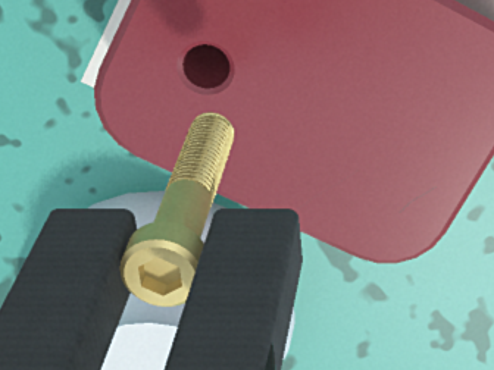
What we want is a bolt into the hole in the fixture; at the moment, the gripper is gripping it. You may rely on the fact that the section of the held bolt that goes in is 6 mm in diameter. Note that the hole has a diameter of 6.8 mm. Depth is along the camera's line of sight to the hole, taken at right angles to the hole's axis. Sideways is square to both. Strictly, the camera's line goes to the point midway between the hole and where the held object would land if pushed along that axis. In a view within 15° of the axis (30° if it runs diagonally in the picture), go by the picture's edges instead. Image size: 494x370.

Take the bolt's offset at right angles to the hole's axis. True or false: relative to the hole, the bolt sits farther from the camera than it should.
True

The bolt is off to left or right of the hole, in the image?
Right

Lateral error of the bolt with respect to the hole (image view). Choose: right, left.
Right

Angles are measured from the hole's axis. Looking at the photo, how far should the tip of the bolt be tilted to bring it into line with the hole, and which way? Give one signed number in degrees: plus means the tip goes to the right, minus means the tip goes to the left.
-2°

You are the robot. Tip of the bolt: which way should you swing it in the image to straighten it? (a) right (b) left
b

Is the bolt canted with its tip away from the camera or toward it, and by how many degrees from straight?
Tip toward the camera, 8°

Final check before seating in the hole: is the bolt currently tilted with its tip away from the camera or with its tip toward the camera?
It is tilted with its tip 8° toward the camera.

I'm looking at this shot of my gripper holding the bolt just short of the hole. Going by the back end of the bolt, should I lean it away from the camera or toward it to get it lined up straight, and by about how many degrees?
Toward the camera, 8°
